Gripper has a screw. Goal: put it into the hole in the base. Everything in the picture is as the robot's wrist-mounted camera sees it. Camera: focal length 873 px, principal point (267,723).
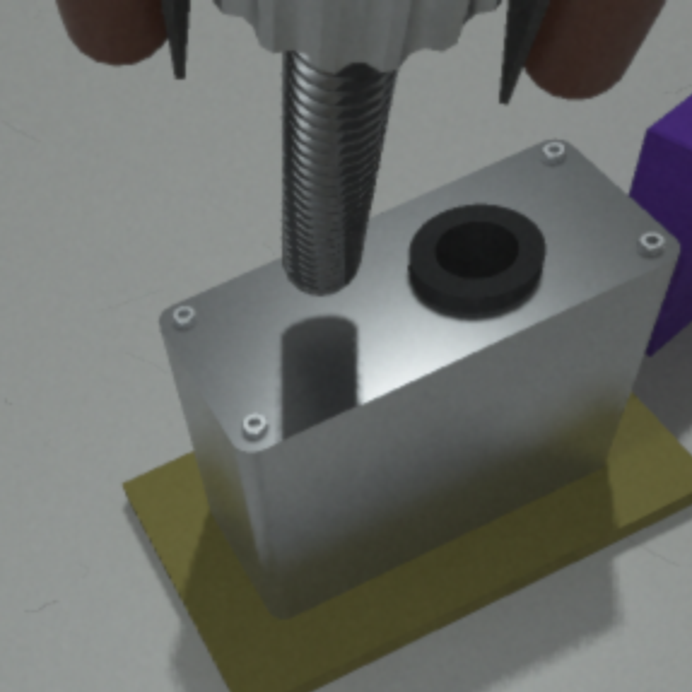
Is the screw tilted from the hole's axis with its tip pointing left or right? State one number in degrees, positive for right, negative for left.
-7
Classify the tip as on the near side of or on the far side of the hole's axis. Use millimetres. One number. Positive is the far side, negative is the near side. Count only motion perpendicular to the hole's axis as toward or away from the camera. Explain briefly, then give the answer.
Tip at (321,257), hole at (476,249)
Gap along the axis ≈ 7.6 mm
Pushed straight in, it lands at (323,290)
Its miss has a component of 33.9 px to the near side
Scale that way ≈ 3.47 px/mm
Offset = 33.9 / 3.47 = 9.8 mm
So: -9.8
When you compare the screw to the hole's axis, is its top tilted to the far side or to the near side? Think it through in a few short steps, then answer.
If it were straight, the screw would be seen about 52° from end-on
It's seen about 25° from end-on
Its top leans 52 - 25 = 27° to the near side, so its tip points to the far side
So: near side
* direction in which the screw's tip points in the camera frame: [0.01, -0.05, 1.00]
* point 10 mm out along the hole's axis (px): (481,203)
